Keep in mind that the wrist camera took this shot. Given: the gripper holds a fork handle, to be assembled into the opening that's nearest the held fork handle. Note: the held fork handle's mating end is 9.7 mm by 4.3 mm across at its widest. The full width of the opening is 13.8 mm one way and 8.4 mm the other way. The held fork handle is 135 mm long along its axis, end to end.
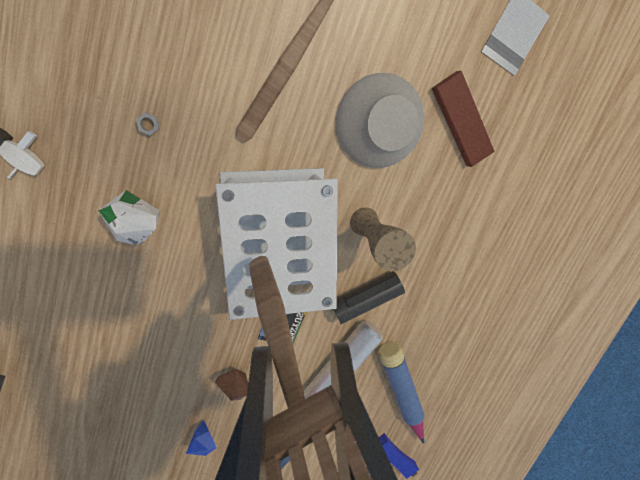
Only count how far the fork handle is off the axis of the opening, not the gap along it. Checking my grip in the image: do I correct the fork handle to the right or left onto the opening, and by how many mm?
Left, 1 mm
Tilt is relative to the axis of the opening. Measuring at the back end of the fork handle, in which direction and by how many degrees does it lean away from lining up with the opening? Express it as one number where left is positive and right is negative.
-4°
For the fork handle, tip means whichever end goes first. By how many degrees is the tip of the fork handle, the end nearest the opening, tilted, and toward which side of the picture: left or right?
4° to the left
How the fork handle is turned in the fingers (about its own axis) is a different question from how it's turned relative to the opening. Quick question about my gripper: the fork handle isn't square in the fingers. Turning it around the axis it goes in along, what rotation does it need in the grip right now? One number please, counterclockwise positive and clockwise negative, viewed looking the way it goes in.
-23°
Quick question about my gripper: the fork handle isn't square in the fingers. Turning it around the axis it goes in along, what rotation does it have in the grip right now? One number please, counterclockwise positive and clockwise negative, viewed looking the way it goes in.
23°
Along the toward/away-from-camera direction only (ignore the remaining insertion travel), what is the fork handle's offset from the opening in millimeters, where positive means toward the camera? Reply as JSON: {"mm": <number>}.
{"mm": -1}
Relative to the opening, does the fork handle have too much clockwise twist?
No.
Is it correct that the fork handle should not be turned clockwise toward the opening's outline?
No
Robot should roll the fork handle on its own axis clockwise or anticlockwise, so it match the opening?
clockwise
